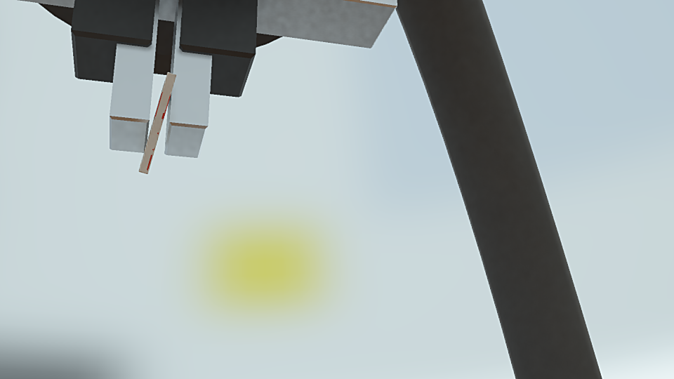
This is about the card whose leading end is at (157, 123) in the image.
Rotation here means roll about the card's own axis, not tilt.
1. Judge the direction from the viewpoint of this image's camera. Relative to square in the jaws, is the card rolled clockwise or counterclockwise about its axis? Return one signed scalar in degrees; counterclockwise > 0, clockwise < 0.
-11
